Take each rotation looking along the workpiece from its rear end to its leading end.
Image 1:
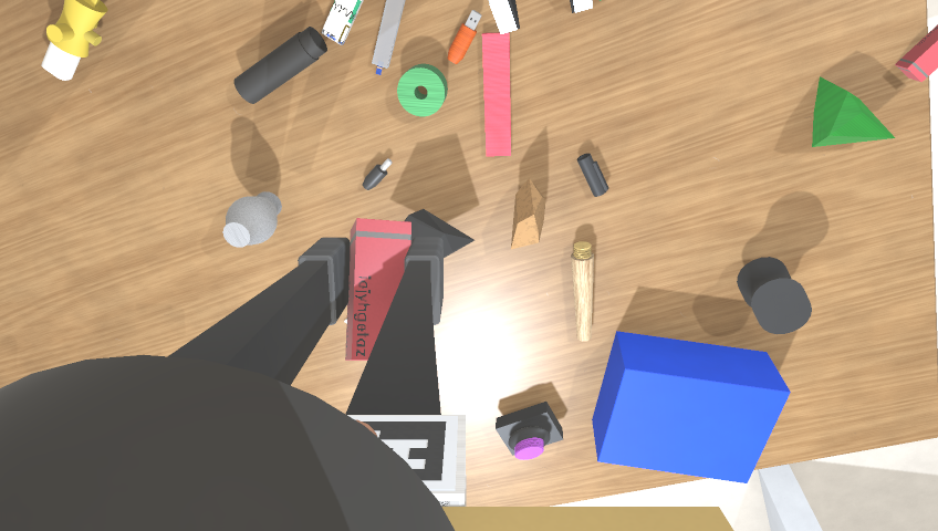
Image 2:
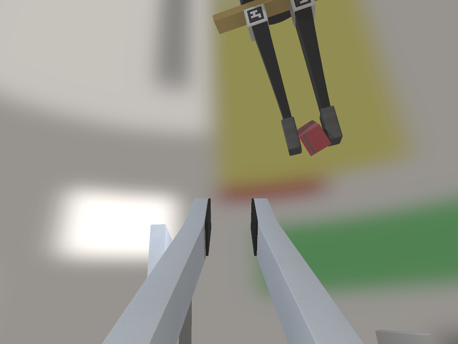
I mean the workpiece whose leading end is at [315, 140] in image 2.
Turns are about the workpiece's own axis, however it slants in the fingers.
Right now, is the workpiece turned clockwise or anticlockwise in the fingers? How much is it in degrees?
18° clockwise
